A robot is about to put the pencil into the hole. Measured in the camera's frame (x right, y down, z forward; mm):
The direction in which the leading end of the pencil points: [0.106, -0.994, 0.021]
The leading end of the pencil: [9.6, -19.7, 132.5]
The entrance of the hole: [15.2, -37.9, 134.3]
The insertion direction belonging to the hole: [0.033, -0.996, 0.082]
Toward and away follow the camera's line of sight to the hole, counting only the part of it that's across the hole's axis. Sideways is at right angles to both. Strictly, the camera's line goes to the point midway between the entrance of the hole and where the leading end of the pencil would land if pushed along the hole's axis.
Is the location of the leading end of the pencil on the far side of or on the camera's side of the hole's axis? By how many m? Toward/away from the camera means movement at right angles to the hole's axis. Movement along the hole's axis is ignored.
0.0007 m to the camera's side
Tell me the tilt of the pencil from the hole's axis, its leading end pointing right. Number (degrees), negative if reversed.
5
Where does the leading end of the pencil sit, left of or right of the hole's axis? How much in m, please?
0.0049 m left
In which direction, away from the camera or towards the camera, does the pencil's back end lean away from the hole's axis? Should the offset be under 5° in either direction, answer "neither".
neither
